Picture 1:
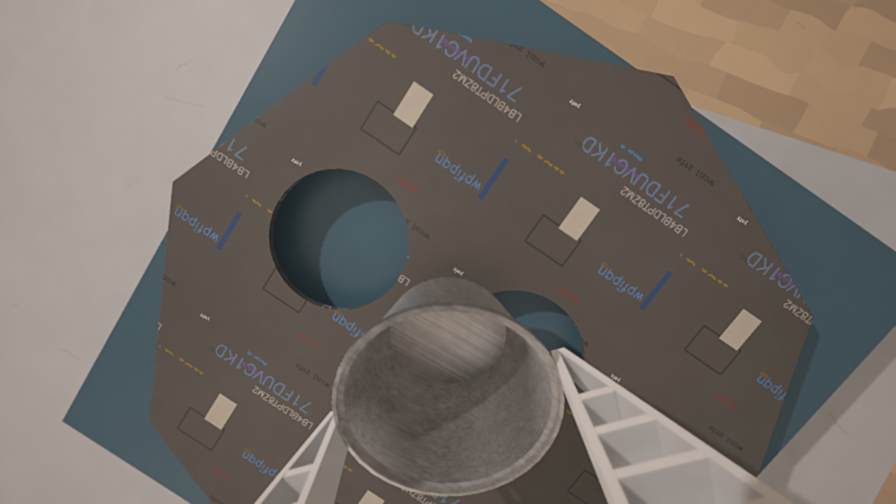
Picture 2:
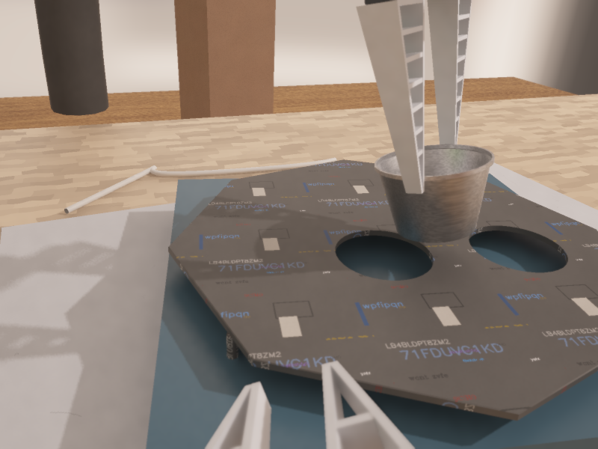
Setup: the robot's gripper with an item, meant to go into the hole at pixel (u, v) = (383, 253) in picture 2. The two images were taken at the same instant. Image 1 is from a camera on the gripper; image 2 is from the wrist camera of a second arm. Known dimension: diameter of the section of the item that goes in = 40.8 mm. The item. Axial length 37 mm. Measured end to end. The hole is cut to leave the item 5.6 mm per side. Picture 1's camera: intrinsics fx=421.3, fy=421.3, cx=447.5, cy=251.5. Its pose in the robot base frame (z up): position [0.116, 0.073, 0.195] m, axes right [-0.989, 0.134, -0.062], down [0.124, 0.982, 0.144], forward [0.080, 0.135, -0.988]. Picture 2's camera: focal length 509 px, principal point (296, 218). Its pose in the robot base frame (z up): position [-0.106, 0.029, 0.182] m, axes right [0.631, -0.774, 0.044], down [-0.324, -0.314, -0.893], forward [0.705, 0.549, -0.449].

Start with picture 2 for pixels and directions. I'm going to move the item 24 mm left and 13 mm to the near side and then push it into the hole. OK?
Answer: Not yet. Swing the item's back end 11 degrees right and 3 degrees to the near side, pivoting on its leading end. Then make that move, and slide it straight in.
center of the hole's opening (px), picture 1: (513, 358)
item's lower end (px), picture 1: (448, 333)
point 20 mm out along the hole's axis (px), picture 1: (518, 383)
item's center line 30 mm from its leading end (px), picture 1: (448, 391)
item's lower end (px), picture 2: (435, 226)
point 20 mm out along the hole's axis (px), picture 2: (388, 219)
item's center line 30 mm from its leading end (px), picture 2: (433, 172)
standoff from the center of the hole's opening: 14 mm
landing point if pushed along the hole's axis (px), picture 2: (431, 249)
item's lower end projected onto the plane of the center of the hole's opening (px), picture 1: (450, 320)

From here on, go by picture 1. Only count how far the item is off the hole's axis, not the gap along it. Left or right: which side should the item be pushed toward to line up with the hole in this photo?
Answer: right
